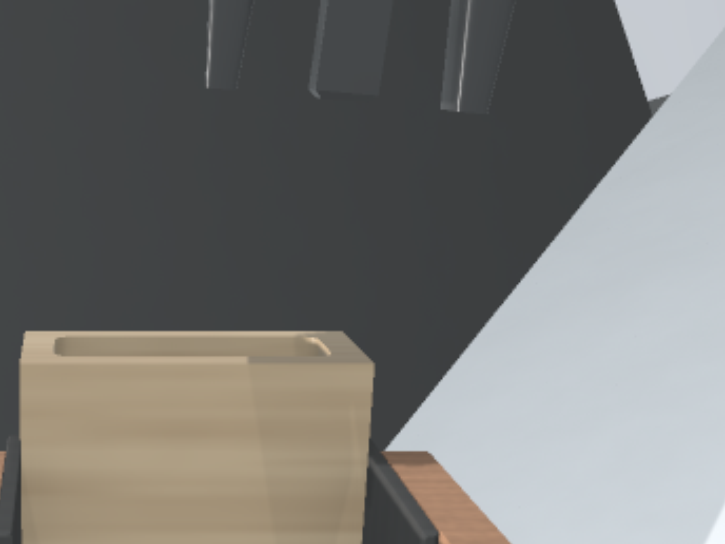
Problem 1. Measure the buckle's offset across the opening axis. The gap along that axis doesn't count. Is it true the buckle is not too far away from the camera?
Yes
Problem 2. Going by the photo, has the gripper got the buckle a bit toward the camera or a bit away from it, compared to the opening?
A bit toward the camera, 7 mm.
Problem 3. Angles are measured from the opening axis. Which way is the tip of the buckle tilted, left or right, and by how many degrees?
Left, 5 degrees
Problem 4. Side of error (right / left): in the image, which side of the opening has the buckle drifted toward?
Right
